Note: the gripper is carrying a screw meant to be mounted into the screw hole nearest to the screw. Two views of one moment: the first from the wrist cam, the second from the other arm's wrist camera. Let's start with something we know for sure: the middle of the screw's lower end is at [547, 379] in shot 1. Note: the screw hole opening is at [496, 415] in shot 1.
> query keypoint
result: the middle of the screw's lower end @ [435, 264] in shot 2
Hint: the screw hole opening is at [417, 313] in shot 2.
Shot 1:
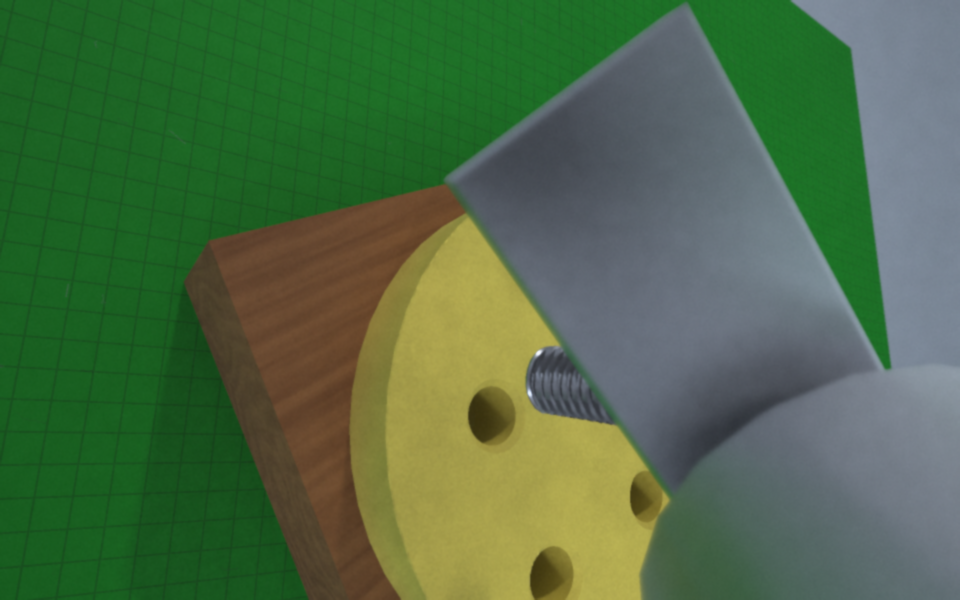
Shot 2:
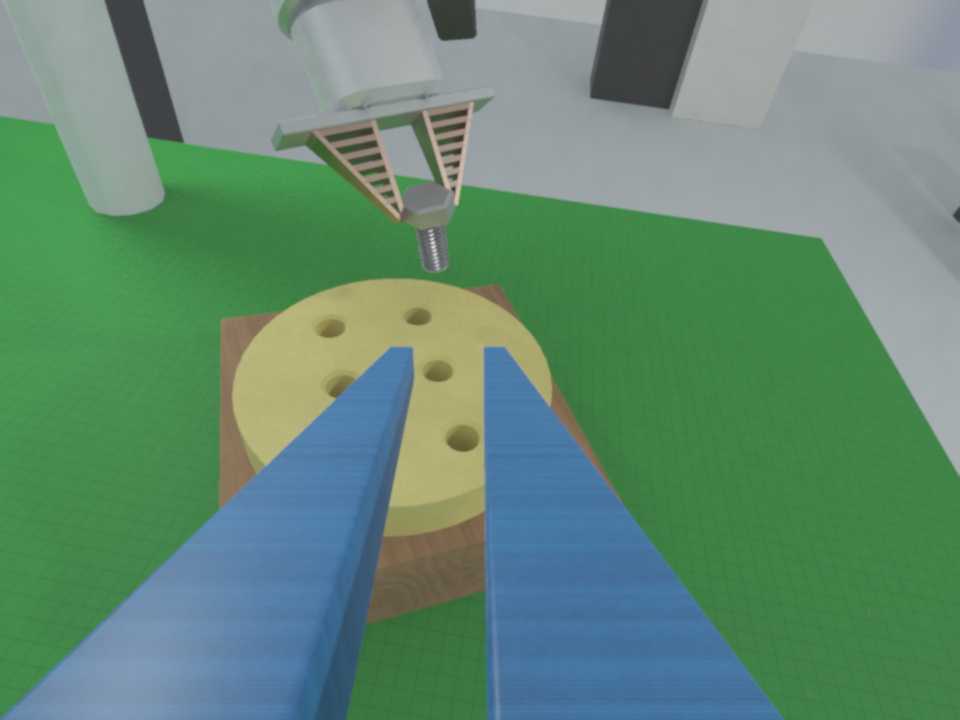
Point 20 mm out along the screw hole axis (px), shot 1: [543, 416]
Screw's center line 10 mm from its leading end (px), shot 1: [582, 383]
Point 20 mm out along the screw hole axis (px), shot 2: [417, 286]
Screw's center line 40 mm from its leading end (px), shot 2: [426, 202]
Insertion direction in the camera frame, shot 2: [-0.09, 0.72, 0.69]
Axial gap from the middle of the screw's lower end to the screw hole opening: 31 mm
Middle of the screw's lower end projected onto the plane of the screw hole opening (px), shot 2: [434, 307]
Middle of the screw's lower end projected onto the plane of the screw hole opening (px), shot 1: [473, 384]
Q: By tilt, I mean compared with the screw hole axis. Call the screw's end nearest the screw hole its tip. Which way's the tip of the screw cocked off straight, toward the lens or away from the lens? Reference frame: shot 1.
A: Toward
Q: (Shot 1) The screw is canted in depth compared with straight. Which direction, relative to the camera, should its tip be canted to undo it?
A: Away from the camera
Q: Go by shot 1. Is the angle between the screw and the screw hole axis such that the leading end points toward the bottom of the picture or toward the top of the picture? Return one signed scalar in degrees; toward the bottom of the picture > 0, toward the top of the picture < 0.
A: -7
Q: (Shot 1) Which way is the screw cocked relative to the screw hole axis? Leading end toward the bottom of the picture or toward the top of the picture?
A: Up
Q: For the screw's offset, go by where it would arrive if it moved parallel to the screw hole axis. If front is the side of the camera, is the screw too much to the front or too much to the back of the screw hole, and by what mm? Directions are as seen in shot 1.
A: Too much to the front, 8 mm.
